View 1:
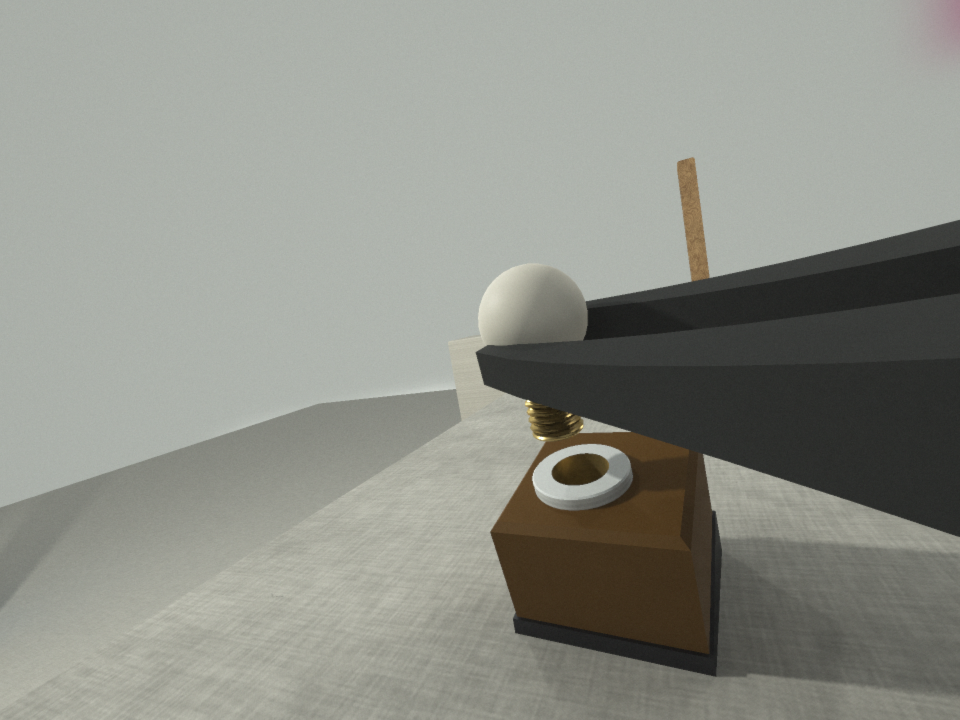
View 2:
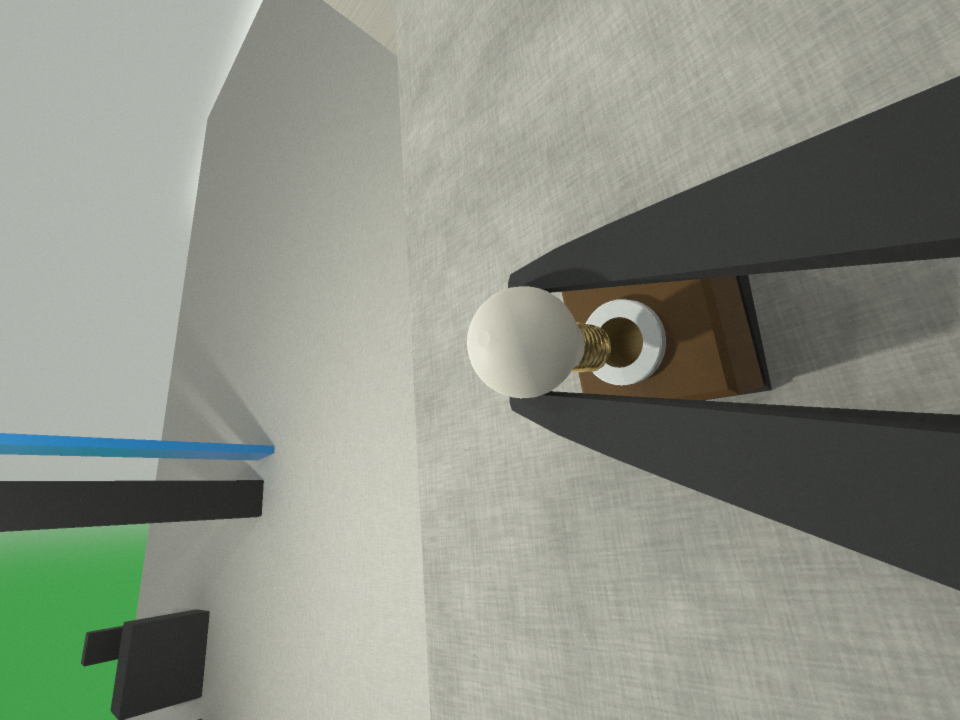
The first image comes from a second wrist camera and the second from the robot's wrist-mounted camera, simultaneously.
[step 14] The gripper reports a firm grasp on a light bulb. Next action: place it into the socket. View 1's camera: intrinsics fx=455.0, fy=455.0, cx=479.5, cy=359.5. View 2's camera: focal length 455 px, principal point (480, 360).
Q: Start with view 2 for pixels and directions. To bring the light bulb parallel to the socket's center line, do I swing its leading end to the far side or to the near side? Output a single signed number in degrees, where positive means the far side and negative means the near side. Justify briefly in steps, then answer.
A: If it were straight, the light bulb would be seen about 30° from end-on
It's seen about 32° from end-on
Its rear end leans 32 - 30 = 2° to the far side, so its leading end points to the near side
Answer: 2

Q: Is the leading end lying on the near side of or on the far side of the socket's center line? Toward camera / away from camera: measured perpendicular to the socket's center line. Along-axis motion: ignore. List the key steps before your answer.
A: View 2: leading end at (590, 348), socket at (618, 342)
View 1: leading end at (558, 430), socket at (579, 468)
Let g be the gap along the axis, d the offset away from view 2's camera, and s the offset downward in view 2
s ≈ 1.6 mm
In view 2 it looks 7.8 mm out along the axis: 0.45 g + 0.89 d - 0.01 s = 7.8
In view 1 it looks 10.4 mm out along the axis: 0.85 g + 0.29 d - 0.43 s = 10.4
Solving: g = 12.1 mm, d = 2.6 mm
Answer: far side
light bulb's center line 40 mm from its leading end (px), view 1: (523, 280)
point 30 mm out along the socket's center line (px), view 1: (554, 365)
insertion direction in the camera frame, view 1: [0.27, 0.92, 0.27]
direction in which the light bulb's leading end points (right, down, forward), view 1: [0.25, 0.95, 0.21]
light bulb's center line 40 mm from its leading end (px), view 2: (495, 340)
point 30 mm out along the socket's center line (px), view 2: (563, 343)
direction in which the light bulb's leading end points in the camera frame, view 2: [0.71, 0.03, 0.71]
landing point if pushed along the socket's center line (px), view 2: (610, 347)
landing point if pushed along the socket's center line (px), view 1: (568, 470)

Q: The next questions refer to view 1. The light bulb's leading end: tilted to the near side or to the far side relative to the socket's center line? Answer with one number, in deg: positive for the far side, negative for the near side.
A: -4

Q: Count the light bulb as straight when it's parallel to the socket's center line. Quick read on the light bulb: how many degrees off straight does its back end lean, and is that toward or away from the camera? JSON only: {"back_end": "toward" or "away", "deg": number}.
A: {"back_end": "away", "deg": 4}
